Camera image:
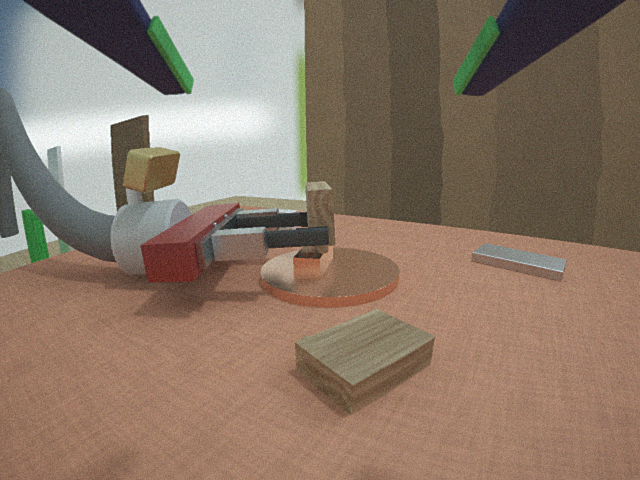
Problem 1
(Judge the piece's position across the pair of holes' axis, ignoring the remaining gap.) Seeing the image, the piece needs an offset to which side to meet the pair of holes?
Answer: The left
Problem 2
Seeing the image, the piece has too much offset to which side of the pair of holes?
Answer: The right
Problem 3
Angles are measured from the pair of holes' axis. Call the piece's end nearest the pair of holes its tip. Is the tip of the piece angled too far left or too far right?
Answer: Too far right
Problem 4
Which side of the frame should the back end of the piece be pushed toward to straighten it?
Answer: Right
